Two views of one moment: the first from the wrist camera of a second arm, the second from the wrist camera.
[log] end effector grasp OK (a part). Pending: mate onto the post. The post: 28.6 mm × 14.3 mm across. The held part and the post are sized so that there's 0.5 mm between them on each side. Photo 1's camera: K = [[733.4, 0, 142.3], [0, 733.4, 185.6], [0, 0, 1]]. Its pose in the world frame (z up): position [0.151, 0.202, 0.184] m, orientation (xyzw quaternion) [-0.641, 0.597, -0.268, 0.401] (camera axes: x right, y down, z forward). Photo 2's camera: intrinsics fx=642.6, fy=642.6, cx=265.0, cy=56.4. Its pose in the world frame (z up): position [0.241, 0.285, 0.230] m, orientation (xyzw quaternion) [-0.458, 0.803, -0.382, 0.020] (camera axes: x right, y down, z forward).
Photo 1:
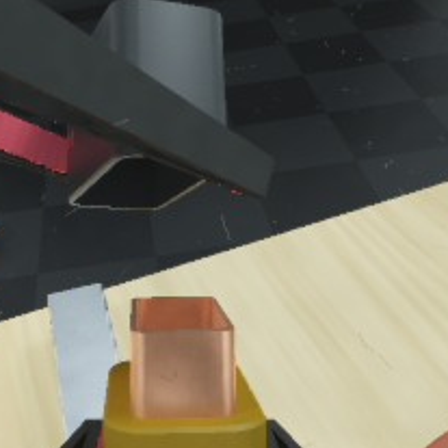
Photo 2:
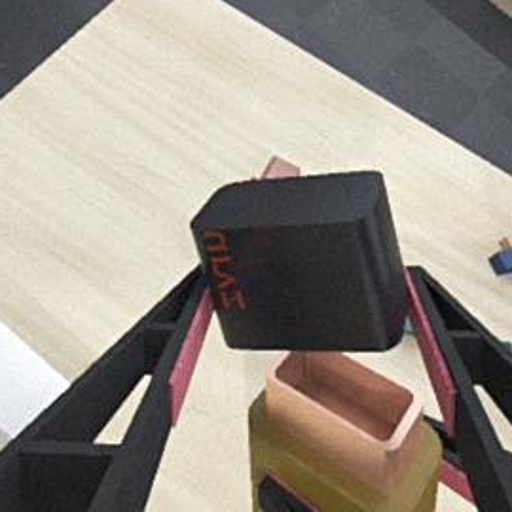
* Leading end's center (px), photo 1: [141, 186]
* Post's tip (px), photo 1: [177, 312]
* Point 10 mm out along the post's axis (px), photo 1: [176, 246]
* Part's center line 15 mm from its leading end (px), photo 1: [139, 96]
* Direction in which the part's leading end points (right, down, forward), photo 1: [0.02, 0.97, -0.26]
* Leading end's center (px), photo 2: [317, 317]
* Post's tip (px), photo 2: [342, 384]
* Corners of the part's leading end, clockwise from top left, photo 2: [251, 289], [412, 285], [400, 354], [217, 351]
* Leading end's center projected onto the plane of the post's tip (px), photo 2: [317, 396]
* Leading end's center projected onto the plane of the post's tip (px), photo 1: [143, 309]
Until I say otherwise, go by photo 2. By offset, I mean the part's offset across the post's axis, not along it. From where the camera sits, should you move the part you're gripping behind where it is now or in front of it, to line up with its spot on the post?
Behind
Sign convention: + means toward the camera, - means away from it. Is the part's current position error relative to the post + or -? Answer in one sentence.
The error is +.
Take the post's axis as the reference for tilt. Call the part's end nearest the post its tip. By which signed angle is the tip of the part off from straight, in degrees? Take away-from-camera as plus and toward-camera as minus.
-8.2°
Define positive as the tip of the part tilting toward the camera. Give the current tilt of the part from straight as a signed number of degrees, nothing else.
8.2
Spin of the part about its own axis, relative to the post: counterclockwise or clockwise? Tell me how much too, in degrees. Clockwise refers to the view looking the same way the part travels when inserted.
19.2° counterclockwise
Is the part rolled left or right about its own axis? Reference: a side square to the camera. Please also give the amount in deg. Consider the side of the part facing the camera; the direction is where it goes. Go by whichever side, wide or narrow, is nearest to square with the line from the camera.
23.6° left
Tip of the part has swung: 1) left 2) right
2
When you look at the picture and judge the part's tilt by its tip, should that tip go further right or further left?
The tip should go further left.
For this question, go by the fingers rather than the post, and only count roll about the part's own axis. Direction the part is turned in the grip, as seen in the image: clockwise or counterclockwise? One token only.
clockwise
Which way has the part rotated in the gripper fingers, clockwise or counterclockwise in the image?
Clockwise
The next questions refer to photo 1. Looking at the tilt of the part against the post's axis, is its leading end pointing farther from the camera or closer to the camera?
Closer
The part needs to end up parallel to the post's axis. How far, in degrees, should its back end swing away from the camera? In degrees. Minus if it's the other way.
-15.6
